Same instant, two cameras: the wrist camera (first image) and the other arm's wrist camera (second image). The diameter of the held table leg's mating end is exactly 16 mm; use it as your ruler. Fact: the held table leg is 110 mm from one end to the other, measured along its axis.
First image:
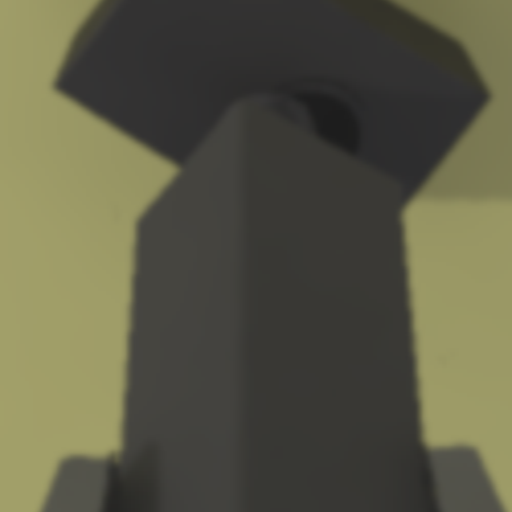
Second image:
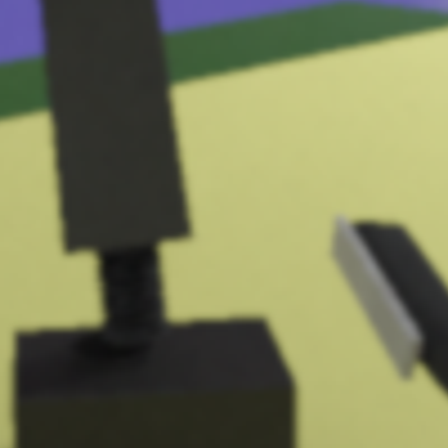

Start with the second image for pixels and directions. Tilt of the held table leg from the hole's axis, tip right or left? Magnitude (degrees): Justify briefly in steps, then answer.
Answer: Tip at (137, 334)
50 mm back along its center line: (110, 117)
If it were straight, that would be at (128, 121)
The difference has a component of 17.2 px left
At about 4.61 px/mm, that's 17.2 / 4.61 = 3.7 mm
Its rear end leans asin(3.7 / 50) = 4° that way, so its tip points right
=> 4° right

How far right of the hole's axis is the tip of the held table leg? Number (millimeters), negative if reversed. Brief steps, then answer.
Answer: Tip at (137, 334), hole at (108, 345)
Gap along the axis ≈ 1.2 mm
Pushed straight in, it lands at (137, 338)
Its miss has a component of 28.5 px right
Scale that way ≈ 4.4 px/mm
Offset = 28.5 / 4.4 = 6.5 mm
=> +6.5

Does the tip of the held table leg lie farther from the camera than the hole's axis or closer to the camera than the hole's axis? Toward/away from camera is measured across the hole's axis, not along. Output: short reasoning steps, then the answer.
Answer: The second image: tip at (137, 334), hole at (108, 345)
The first image: tip at (266, 131), hole at (309, 137)
Let g be the gap along the axis, d the offset away from the second image's camera, and s the offset to the right in the second image
s ≈ 6.5 mm
In the second image it looks 2.2 mm out along the axis: 0.91 g + 0.41 d - 0.01 s = 2.2
In the first image it looks -6.6 mm across the axis (right is positive): -0.71 d - 0.7 s = -6.6
Solving: g = 1.2 mm, d = 2.9 mm
=> Farther

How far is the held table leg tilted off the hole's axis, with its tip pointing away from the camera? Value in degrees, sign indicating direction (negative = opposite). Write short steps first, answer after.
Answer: If it were straight, the held table leg would be seen about 66° from end-on
It's seen about 73° from end-on
Its rear end leans 73 - 66 = 7° farther from the camera, so its tip points closer to the camera
=> -7
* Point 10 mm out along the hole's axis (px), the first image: (312, 160)
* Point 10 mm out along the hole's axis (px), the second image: (106, 304)
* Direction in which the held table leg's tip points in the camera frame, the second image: [0.14, 0.97, 0.20]
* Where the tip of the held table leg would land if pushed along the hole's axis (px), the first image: (266, 129)
